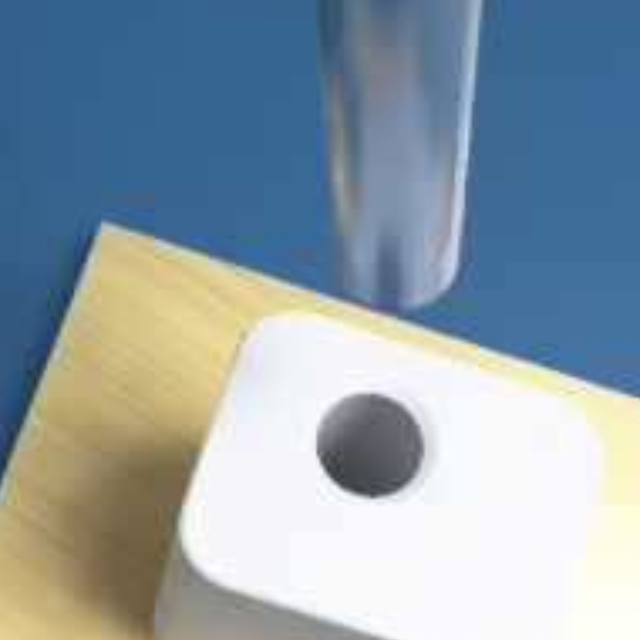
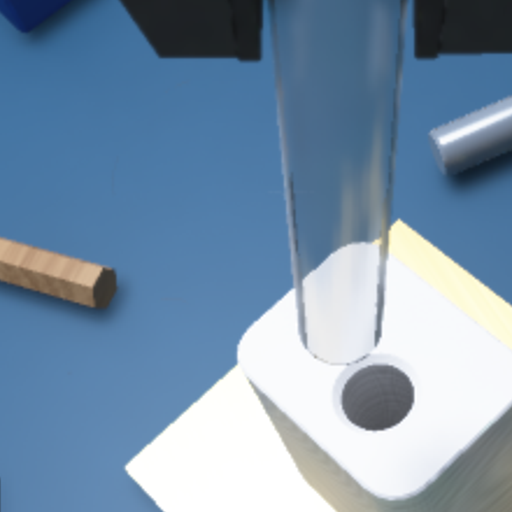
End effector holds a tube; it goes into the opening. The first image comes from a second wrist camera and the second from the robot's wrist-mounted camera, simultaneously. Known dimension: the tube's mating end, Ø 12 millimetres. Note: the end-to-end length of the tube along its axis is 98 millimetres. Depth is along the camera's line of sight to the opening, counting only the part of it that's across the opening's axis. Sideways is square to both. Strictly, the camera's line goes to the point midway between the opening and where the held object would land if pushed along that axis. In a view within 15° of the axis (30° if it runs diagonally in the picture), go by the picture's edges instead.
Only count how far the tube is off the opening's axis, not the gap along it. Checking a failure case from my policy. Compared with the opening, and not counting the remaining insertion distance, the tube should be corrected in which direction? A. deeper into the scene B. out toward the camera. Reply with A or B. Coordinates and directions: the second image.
A

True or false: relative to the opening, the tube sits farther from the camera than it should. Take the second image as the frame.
False

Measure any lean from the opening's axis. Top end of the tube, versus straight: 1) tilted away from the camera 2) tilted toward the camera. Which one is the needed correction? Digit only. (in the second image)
1

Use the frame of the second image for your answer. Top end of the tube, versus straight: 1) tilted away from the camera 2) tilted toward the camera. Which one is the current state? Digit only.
2

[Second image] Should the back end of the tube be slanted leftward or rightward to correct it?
It should be slanted leftward.

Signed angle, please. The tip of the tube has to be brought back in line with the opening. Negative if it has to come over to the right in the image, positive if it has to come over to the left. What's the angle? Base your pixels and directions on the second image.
-8°
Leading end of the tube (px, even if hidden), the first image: [396, 257]
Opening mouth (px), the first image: [372, 440]
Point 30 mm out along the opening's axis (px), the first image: [425, 348]
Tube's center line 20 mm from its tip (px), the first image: [396, 163]
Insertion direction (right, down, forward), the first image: [-0.17, 0.36, 0.92]
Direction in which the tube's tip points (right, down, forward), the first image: [0.02, 0.35, 0.94]
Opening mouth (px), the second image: [376, 393]
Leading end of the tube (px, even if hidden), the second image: [340, 329]
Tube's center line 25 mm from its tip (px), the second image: [339, 243]
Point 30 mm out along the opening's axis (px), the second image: [346, 306]
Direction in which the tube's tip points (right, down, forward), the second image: [0.02, 0.35, 0.94]
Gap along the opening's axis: 37 mm
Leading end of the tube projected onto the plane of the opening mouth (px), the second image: [378, 434]
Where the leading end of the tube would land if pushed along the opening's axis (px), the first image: [336, 386]

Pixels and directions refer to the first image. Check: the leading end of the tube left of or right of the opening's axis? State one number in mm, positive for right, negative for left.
-7
